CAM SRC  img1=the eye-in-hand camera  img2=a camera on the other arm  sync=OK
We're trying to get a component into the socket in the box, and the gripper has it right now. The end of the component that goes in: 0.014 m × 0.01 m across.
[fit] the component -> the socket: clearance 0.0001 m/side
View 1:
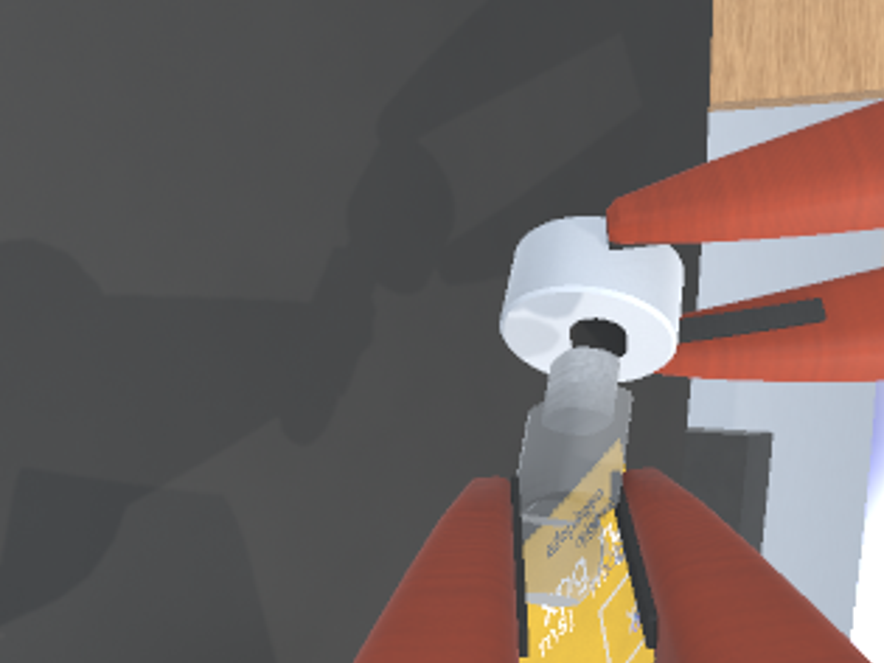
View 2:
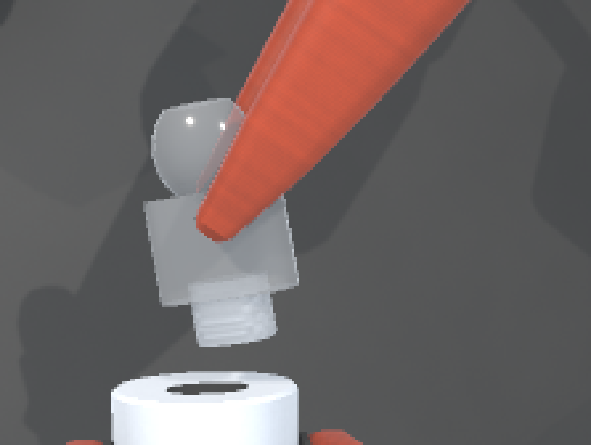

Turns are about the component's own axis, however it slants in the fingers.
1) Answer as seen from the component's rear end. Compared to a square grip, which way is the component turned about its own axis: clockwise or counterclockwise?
Clockwise

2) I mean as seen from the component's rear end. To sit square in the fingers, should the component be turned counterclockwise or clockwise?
Counterclockwise

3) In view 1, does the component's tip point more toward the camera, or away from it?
Away
